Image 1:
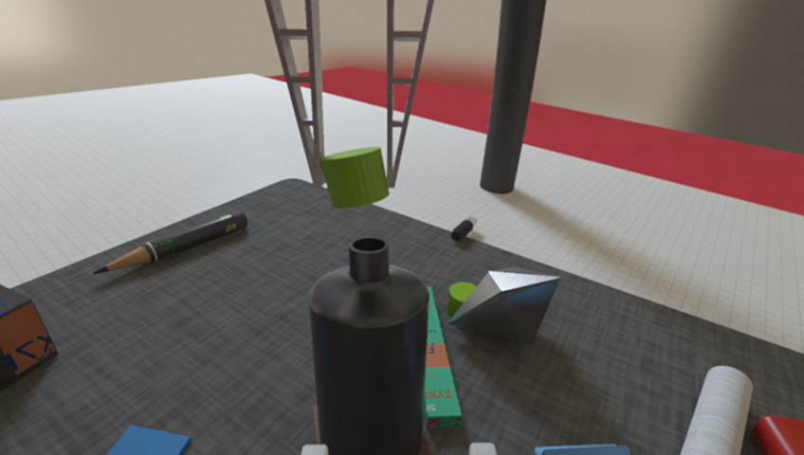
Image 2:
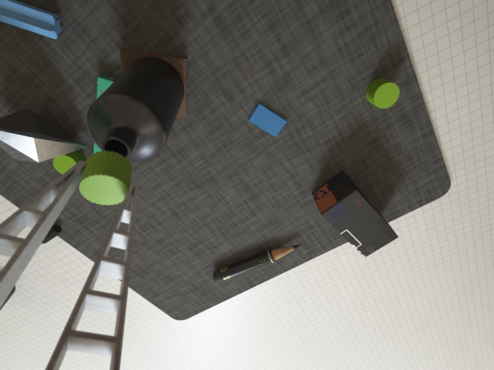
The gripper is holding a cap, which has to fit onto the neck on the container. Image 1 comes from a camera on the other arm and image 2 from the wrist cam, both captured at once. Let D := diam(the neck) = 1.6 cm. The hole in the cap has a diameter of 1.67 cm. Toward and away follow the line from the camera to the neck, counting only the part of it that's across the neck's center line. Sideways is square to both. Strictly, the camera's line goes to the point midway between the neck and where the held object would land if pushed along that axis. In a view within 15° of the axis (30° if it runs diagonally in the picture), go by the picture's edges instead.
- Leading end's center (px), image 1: (360, 199)
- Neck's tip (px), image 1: (368, 244)
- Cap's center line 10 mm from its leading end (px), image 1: (354, 172)
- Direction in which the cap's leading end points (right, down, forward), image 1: [0.17, 0.94, 0.30]
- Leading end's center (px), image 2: (109, 166)
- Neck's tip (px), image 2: (116, 149)
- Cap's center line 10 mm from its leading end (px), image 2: (106, 180)
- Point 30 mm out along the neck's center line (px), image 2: (96, 181)
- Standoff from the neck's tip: 19.2 mm
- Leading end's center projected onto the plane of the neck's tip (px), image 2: (121, 147)
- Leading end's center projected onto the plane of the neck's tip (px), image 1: (361, 246)

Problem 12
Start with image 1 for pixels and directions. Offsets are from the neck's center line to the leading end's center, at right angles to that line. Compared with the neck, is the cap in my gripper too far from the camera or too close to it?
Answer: It's too close to the camera.

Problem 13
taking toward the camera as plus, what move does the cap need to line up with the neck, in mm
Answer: -2.1 mm

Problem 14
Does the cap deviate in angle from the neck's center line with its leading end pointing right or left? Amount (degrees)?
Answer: 10 degrees right

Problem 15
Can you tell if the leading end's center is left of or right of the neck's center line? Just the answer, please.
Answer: Left

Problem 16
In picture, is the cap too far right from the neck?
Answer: No

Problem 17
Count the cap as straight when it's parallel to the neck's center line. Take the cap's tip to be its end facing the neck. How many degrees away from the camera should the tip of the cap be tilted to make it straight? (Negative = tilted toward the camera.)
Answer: 5°

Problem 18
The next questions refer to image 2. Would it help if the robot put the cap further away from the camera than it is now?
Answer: Yes
